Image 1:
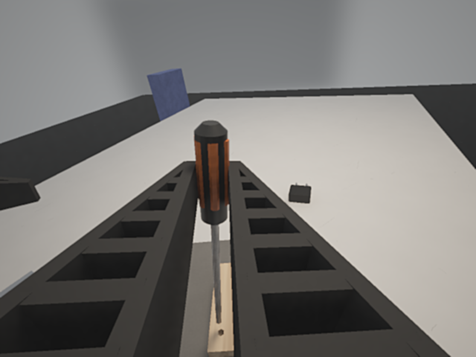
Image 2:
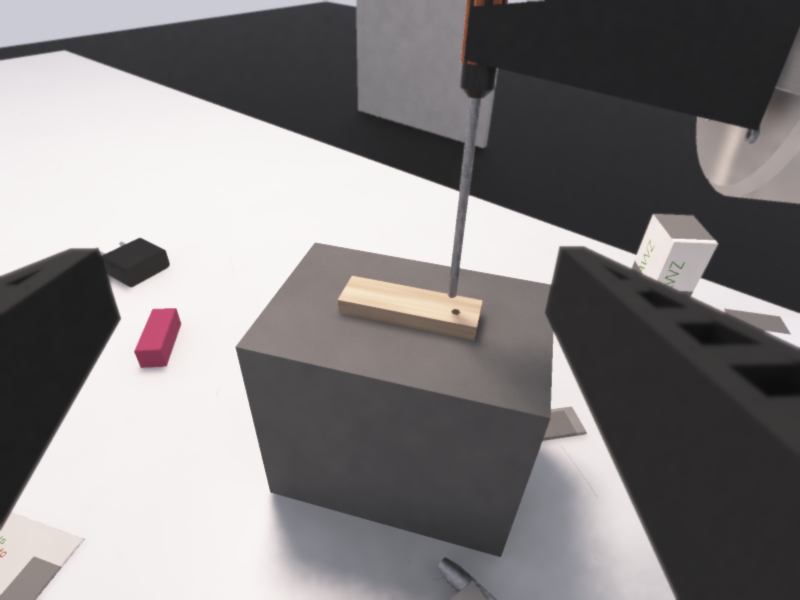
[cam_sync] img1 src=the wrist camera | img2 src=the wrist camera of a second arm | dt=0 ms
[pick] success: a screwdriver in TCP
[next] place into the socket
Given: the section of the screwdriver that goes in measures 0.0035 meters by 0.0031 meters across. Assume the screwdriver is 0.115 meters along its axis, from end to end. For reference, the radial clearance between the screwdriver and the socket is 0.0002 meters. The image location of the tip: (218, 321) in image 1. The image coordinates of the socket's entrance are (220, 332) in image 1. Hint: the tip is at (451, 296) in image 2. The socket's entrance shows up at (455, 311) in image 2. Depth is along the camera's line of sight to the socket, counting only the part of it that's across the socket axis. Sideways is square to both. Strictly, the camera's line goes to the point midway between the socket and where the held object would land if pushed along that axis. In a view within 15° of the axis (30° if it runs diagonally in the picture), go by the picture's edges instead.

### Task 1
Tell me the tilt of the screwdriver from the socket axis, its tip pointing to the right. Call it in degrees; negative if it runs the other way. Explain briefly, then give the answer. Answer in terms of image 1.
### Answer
Tip at (218, 321)
50 mm back along its center line: (216, 263)
If it were straight, that would be at (201, 265)
The difference has a component of 15.0 px to the right
At about 2.23 px/mm, that's 15.0 / 2.23 = 6.7 mm
Its tail end leans asin(6.7 / 50) = 8° that way, so its tip points to the left
Answer: -8
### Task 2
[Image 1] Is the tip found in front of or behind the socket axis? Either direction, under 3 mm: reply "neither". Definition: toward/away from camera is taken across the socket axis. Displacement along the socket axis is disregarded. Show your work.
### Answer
Image 1: tip at (218, 321), socket at (220, 332)
Image 2: tip at (451, 296), socket at (455, 311)
Let g be the gap along the axis, d the offset away from image 1's camera, and s the offset to the right in image 1
s ≈ 0.7 mm
In image 1 it looks 5.6 mm out along the axis: 0.45 g + 0.9 d = 5.6
In image 2 it looks 6.0 mm out along the axis: 0.77 g - 0.18 d + 0.61 s = 6.0
Solving: g = 7.8 mm, d = 2.3 mm
Answer: neither
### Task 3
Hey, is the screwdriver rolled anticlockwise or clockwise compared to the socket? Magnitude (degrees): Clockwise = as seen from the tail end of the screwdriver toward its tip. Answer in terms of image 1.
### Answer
Can't tell exactly from this view: probably between 17 degrees clockwise and 20 degrees anticlockwise. I'd look again from closer, or from another side.
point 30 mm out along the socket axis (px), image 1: (211, 304)
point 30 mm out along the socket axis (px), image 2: (464, 250)
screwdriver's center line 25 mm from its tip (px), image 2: (458, 239)
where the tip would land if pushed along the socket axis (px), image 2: (449, 311)
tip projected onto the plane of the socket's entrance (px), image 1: (220, 328)
